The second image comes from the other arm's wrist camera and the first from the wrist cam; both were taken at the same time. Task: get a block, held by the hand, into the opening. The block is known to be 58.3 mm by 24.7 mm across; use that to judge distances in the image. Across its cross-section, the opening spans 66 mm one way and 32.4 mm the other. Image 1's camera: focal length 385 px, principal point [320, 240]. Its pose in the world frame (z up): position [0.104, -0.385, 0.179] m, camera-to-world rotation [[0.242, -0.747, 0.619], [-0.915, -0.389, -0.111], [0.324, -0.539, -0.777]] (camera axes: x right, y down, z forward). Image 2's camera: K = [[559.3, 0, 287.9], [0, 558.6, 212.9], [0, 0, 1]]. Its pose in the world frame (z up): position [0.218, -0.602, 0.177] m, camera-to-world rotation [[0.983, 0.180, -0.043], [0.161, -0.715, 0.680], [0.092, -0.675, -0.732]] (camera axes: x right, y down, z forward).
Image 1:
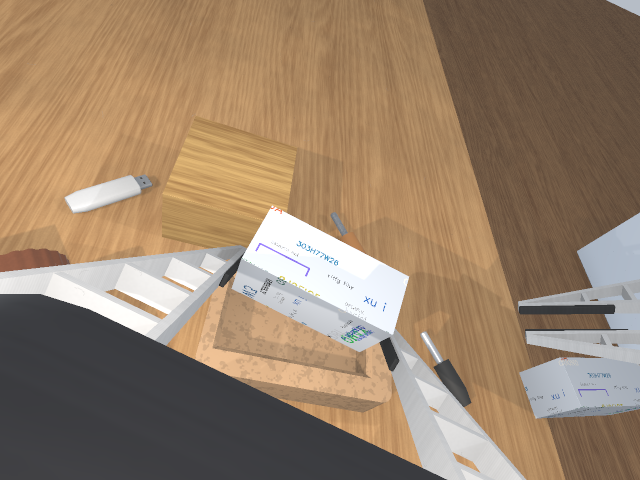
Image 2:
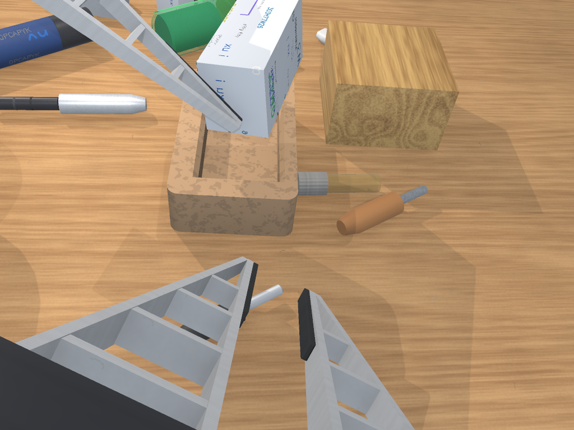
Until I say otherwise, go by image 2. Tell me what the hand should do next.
Tilt the block's back end 7° right, pivoting on its leading end. Turn it 15° counterclockwise, as seen from its back end. Move the block 6.0 mm left. Then push it straight in.
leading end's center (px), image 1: [307, 295]
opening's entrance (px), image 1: [300, 323]
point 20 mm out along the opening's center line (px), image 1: [314, 305]
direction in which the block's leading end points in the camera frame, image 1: [-0.30, 0.44, 0.84]
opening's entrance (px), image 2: [242, 124]
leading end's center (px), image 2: [258, 90]
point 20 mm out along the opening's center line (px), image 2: [244, 85]
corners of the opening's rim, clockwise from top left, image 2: [211, 78], [279, 83], [279, 178], [198, 173]
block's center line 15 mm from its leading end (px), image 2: [255, 59]
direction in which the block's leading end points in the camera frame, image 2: [0.03, 0.68, 0.73]
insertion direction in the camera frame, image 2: [-0.09, 0.68, 0.73]
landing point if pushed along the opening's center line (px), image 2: [256, 121]
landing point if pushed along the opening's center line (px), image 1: [297, 310]
